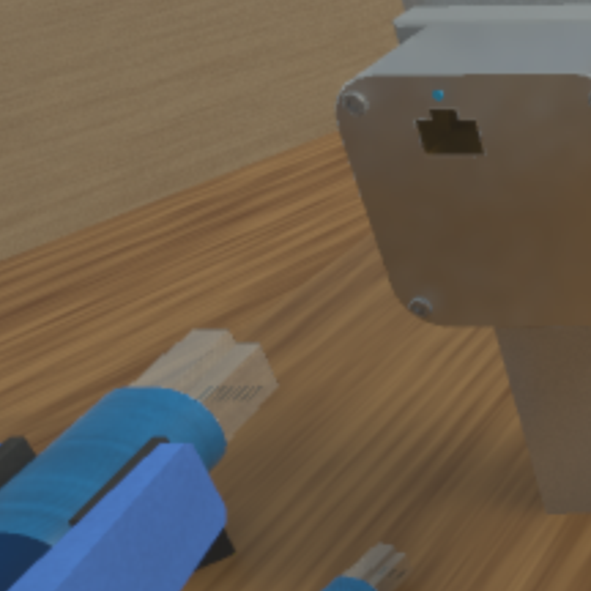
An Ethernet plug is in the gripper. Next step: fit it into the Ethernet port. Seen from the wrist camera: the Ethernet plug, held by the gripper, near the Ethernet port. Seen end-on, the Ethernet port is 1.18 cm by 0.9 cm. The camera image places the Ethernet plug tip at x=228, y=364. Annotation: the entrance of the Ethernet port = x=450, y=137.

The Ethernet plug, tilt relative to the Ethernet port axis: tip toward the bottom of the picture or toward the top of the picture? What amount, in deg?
up, 1°
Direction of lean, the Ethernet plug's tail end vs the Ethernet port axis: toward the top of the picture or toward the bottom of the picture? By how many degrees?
down, 1°
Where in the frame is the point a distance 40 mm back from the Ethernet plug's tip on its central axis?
x=36, y=556
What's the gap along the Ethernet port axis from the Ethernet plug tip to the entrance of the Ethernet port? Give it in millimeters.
87.5 mm
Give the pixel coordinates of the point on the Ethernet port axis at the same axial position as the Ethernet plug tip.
x=225, y=357
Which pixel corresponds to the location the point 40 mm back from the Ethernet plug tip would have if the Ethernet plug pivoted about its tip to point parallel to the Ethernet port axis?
x=39, y=551
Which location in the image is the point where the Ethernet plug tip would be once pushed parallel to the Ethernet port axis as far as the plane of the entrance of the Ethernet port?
x=452, y=142
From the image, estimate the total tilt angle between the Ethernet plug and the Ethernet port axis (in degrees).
2°
